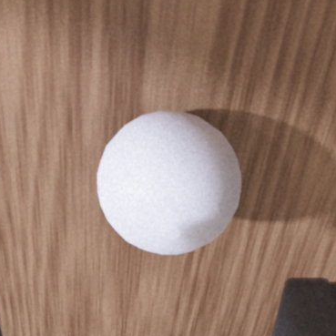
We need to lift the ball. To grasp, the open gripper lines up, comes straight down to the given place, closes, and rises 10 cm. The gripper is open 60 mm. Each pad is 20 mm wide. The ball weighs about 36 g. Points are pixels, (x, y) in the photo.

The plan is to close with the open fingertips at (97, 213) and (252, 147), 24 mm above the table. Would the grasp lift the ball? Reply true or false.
true
